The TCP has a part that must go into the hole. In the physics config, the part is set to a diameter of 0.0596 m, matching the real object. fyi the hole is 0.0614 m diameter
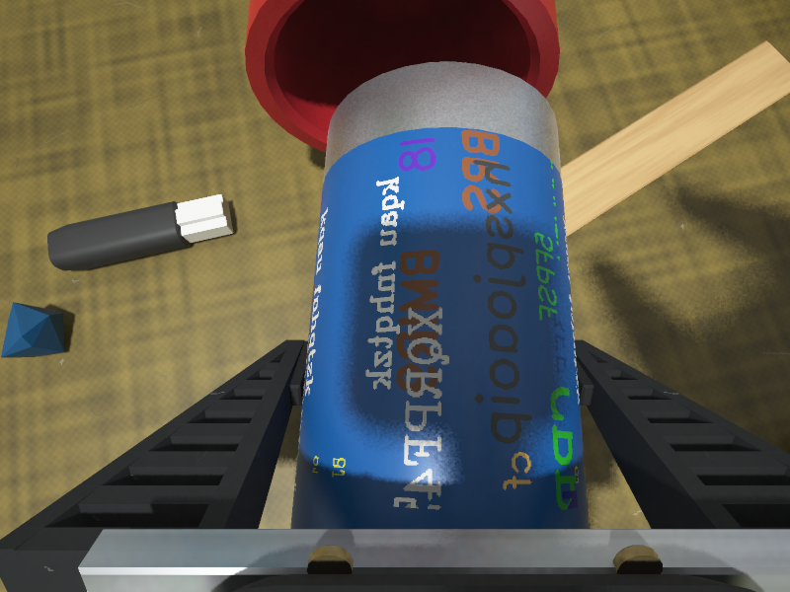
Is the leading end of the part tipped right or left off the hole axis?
Right
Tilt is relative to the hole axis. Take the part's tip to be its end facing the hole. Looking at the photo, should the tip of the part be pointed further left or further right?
It should be pointed further left.
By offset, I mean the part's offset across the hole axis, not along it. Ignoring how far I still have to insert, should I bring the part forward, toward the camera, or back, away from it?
I should bring it forward.
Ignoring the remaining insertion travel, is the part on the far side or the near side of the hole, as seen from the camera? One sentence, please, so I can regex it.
It is on the far side.
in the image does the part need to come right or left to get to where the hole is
left
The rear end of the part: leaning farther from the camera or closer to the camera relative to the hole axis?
Closer
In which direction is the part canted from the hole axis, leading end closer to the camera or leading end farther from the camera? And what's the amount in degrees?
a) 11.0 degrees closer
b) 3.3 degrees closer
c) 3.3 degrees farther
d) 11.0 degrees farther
c
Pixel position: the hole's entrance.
(401, 88)
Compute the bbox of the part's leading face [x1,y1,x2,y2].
[336, 62, 547, 193]
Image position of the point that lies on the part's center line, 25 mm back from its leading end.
(439, 225)
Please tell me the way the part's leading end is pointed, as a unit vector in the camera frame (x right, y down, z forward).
[0.04, -0.95, 0.30]
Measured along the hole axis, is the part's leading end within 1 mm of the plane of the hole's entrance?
No
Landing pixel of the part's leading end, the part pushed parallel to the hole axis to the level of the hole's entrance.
(439, 120)
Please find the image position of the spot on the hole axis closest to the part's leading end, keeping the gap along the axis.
(401, 111)
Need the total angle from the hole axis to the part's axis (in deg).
3.8
